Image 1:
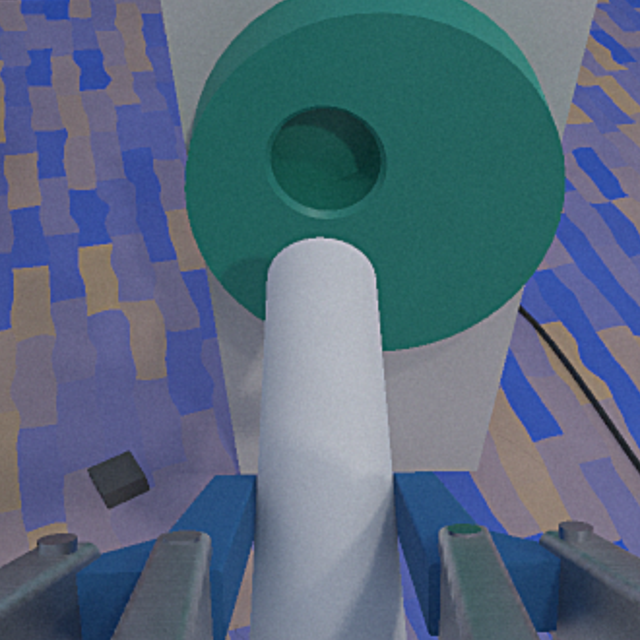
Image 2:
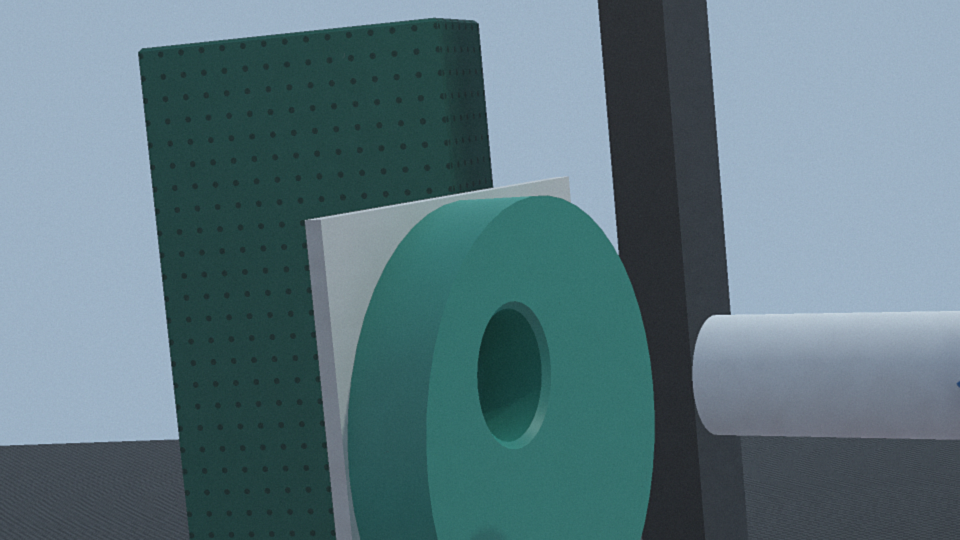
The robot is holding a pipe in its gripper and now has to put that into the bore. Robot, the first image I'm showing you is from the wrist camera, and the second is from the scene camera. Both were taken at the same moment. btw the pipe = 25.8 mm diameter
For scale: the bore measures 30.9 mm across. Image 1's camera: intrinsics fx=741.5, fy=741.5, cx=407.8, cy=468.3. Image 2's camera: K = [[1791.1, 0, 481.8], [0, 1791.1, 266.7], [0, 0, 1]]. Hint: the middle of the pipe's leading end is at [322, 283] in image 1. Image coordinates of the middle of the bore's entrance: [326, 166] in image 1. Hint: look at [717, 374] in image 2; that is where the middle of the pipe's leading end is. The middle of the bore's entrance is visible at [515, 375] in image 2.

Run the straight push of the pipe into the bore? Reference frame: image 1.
Yes. It's lined up and straight, so push it straight in.
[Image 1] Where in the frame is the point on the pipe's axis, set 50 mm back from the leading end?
[325, 447]
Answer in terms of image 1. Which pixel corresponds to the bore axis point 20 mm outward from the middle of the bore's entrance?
[327, 208]
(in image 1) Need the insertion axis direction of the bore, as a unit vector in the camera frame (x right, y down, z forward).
[-0.08, -0.80, 0.60]
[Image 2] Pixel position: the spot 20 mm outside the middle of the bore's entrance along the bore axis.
[592, 375]
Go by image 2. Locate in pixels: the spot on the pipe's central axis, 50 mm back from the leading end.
[946, 375]
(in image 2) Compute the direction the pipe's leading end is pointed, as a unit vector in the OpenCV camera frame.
[-0.86, 0.03, 0.51]
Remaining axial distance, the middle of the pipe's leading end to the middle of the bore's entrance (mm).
51.3 mm
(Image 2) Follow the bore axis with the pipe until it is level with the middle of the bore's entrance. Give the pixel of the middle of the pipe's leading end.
[511, 374]
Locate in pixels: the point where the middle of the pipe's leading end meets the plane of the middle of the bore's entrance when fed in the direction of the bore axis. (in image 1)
[320, 164]
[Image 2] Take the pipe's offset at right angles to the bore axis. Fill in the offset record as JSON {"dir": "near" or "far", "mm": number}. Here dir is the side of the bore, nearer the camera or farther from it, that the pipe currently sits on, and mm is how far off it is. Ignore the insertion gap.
{"dir": "near", "mm": 1.7}
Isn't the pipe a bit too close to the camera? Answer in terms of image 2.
Yes
